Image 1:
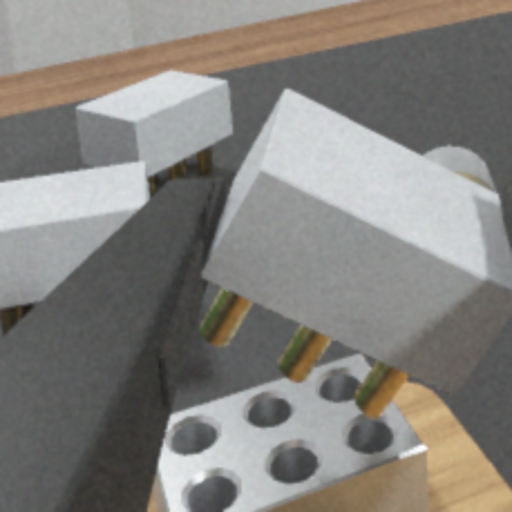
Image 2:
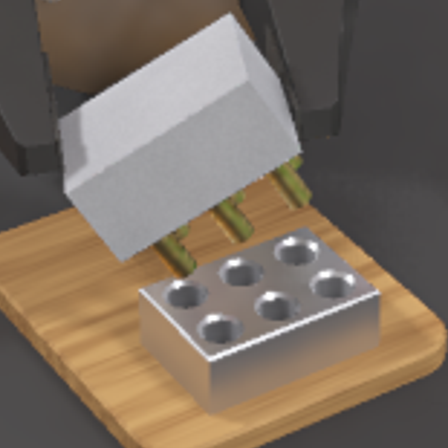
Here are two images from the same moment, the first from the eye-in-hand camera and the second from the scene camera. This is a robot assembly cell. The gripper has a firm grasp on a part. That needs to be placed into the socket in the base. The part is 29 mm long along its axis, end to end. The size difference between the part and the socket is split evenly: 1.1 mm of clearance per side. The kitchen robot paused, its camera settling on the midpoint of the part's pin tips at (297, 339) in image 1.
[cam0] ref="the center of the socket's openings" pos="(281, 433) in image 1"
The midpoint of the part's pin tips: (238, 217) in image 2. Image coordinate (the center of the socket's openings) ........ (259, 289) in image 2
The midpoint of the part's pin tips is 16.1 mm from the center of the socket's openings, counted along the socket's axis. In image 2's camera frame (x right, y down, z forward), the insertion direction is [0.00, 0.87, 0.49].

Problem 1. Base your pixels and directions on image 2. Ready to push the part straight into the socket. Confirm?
No. Swing the part's tail end 31.8° to the right, pivoting on its lower end. Roll it 24.1° anticlockwise, as seen from its tail end. Move the part 3.7 mm to the right. Then push it straight in.

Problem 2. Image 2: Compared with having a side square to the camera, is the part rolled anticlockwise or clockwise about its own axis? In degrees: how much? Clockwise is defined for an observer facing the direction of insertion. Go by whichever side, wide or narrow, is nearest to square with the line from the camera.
clockwise, 12.9°
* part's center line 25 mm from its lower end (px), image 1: (380, 207)
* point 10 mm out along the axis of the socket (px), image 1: (276, 375)
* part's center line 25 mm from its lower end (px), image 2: (162, 118)
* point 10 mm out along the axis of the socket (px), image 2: (259, 244)
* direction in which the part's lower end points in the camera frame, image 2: [0.53, 0.73, 0.43]
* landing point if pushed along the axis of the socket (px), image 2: (239, 290)
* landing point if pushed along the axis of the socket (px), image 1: (305, 434)
